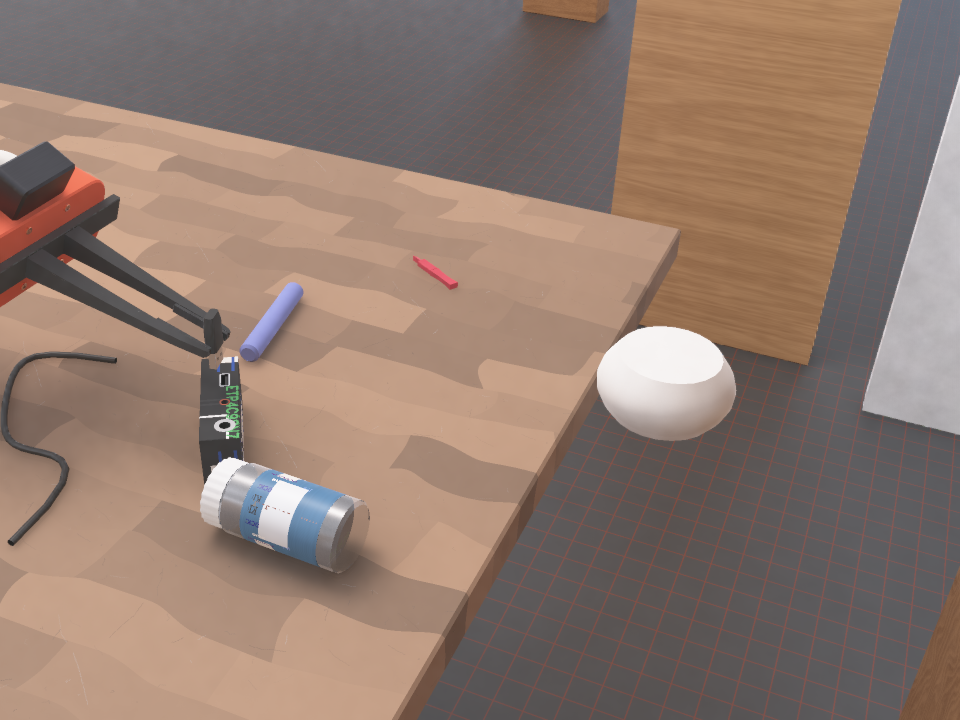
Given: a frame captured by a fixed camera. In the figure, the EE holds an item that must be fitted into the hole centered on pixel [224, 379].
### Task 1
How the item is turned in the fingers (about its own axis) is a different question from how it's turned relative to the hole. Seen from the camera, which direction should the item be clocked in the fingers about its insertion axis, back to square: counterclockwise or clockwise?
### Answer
clockwise
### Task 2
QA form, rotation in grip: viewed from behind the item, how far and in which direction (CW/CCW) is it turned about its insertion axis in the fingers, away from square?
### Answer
13° CCW
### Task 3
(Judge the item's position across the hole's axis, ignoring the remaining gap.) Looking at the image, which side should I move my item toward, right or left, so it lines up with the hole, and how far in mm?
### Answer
Right, 3.8 mm
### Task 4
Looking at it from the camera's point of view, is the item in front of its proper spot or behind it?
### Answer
front
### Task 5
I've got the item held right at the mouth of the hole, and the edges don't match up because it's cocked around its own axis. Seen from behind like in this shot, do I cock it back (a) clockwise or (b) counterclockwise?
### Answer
b
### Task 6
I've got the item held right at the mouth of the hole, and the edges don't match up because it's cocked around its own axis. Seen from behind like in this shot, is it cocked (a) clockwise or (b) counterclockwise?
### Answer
a
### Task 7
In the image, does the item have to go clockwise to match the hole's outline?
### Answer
No.
